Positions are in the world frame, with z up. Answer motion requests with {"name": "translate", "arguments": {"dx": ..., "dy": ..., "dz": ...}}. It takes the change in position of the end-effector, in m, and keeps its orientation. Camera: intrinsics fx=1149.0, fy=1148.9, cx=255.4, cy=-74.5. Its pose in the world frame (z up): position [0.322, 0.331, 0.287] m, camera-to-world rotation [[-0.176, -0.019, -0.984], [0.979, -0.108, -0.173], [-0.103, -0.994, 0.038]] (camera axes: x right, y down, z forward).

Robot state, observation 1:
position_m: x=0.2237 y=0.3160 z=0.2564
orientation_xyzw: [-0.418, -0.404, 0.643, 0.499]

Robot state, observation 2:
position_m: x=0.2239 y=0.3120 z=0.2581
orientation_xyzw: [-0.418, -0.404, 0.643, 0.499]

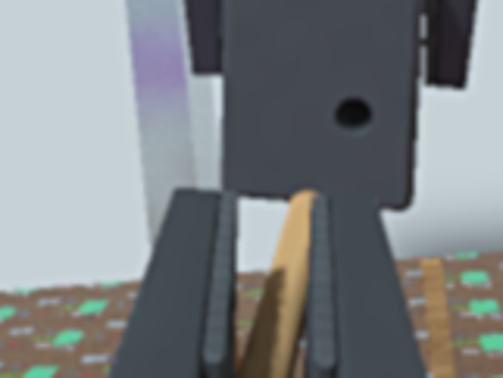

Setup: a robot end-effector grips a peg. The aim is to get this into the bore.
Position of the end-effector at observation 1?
x=0.2237 y=0.3160 z=0.2564
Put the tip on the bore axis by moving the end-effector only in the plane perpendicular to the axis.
{"name": "translate", "arguments": {"dx": 0.0003, "dy": 0.0029, "dz": 0.0017}}
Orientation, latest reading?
[-0.418, -0.404, 0.643, 0.499]
